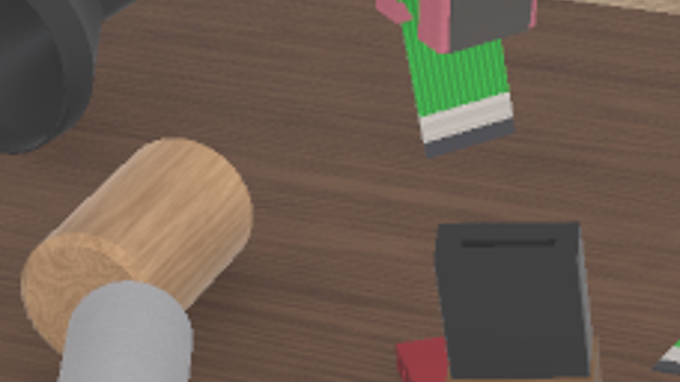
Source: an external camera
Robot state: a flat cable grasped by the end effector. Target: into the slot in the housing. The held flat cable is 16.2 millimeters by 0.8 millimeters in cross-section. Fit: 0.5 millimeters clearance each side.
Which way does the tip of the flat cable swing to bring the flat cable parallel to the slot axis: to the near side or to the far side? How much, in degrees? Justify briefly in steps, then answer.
Tip at (470,144)
20 mm back along its center line: (456,62)
If it were straight, that would be at (459,56)
The difference has a component of 4.9 px to the near side
At about 3.76 px/mm, that's 4.9 / 3.76 = 1.3 mm
Its rear end leans asin(1.3 / 20) = 4° that way, so its tip points to the far side
So: Near side, 4°
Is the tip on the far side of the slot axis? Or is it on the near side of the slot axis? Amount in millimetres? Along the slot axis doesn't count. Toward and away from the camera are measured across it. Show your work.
Tip at (470,144), slot at (507,242)
Gap along the axis ≈ 21.1 mm
Pushed straight in, it lands at (482,232)
Its miss has a component of 12.4 px to the far side
Scale that way ≈ 3.8 px/mm
Offset = 12.4 / 3.8 = 3.3 mm
So: Far side, 3.3 mm
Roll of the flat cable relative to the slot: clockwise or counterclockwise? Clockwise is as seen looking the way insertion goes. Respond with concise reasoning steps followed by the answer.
Across its tip, its midline runs from (426,157) to (514,131)
Matched to the slot, that would run from (424,145) to (516,143)
So it's rolled about 21° counterclockwise
So: Counterclockwise
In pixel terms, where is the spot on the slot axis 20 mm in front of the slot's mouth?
(496,158)
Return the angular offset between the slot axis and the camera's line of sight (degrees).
47°
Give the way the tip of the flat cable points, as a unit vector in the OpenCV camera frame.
[0.08, 0.66, 0.75]
